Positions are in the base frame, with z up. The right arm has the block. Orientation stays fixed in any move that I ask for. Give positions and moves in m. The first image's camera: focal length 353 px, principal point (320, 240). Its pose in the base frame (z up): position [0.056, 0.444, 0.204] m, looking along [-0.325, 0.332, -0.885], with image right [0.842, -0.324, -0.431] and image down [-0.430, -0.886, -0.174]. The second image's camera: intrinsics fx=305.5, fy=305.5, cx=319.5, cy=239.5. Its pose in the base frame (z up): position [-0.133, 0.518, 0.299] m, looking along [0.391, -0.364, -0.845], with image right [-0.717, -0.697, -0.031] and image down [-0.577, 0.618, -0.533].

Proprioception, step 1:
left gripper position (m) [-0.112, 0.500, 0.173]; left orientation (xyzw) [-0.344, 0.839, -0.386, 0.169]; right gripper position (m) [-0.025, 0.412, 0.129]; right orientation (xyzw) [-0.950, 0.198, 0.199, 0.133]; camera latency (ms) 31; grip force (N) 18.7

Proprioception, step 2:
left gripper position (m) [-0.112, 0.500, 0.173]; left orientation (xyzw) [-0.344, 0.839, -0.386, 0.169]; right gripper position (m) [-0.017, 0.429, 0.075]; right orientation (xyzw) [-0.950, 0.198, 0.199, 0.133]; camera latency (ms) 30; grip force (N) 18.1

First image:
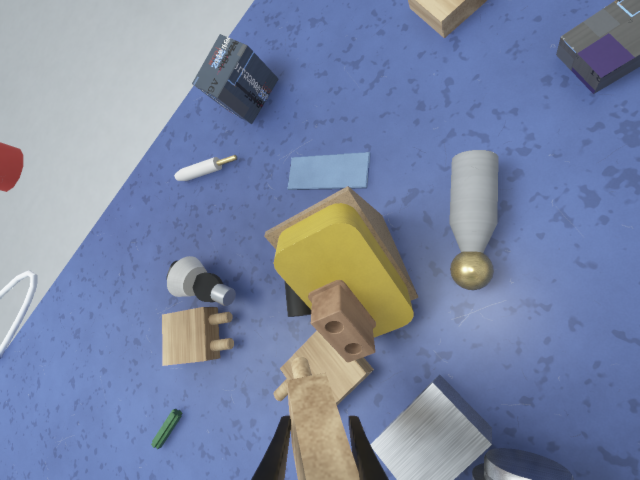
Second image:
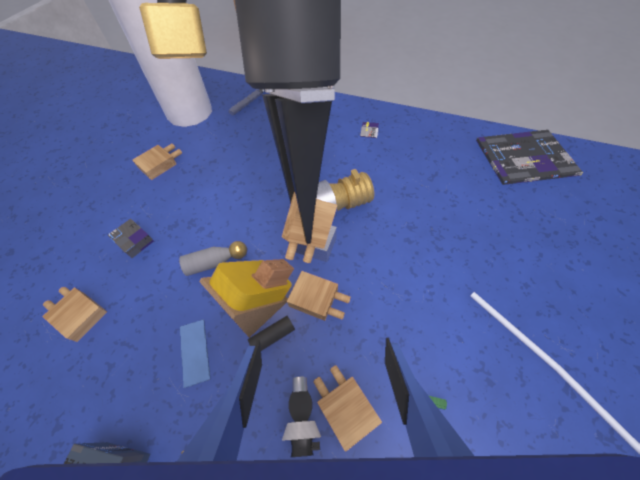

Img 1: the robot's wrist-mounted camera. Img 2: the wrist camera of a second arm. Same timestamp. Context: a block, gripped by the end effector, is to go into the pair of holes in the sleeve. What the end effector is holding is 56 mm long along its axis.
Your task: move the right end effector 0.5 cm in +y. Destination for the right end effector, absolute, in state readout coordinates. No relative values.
[-0.017, 0.434, 0.075]
